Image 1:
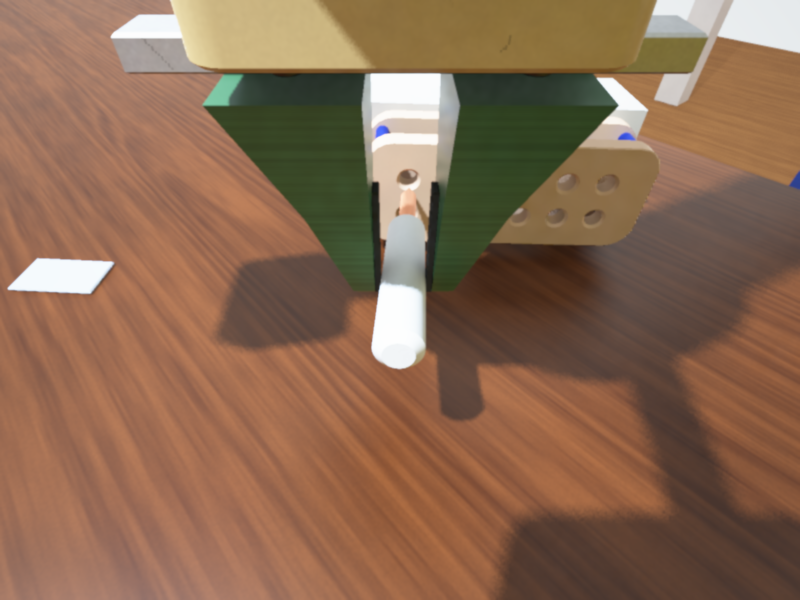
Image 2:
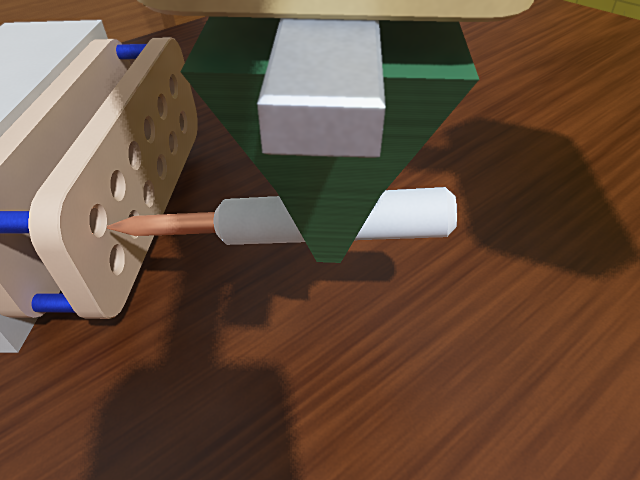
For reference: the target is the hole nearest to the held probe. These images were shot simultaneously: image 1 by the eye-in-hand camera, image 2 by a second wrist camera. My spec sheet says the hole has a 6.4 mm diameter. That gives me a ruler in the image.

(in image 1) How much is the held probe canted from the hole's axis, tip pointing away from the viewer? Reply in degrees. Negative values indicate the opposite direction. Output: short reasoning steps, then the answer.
Tip at (409, 188)
50 mm back along its center line: (404, 264)
If it were straight, that would be at (414, 281)
The difference has a component of 16.7 px toward the viewer
At about 2.88 px/mm, that's 16.7 / 2.88 = 5.8 mm
Its tail end leans asin(5.8 / 50) = 7° that way, so its tip points away from the viewer
So: 7
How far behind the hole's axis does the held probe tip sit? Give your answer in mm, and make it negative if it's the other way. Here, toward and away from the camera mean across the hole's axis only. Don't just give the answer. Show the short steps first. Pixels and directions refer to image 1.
Image 1: tip at (409, 188), hole at (408, 179)
Image 2: tip at (107, 227), hole at (98, 220)
Let g be the gap along the axis, d the offset away from image 1's camera, and s the offset to the right in image 1
s ≈ 0.1 mm
In image 1 it looks 2.9 mm out along the axis: 0.47 g + 0.88 d = 2.9
In image 2 it looks 2.1 mm out along the axis: 0.88 g + 0.35 d + 0.32 s = 2.1
Solving: g = 1.3 mm, d = 2.6 mm
So: 2.6
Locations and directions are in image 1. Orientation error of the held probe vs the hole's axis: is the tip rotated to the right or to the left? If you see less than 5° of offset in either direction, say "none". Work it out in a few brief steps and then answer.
Tip at (409, 188)
50 mm back along its center line: (404, 264)
If it were straight, that would be at (414, 281)
The difference has a component of 8.9 px to the left
At about 3.74 px/mm, that's 8.9 / 3.74 = 2.4 mm
Its tail end leans asin(2.4 / 50) = 3° that way, so its tip points to the right
So: none
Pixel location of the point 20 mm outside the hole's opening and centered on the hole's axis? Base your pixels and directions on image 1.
(410, 210)
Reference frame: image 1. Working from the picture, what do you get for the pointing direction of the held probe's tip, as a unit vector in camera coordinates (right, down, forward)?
[0.05, -0.60, 0.80]
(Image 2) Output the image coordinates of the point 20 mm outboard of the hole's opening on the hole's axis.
(177, 220)
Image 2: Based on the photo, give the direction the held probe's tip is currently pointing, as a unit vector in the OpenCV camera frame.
[-0.98, 0.04, 0.19]
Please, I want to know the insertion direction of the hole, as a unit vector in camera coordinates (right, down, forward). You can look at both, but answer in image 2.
[-1.00, 0.00, 0.07]
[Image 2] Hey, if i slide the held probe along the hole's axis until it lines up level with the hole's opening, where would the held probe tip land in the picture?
(102, 227)
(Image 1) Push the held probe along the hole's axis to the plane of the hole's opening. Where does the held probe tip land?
(409, 186)
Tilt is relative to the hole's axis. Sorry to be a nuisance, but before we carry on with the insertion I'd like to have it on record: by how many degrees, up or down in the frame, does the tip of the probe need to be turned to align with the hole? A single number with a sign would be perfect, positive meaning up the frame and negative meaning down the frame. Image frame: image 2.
+2°
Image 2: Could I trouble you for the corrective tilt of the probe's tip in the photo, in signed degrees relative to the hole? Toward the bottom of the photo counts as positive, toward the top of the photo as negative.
-2°
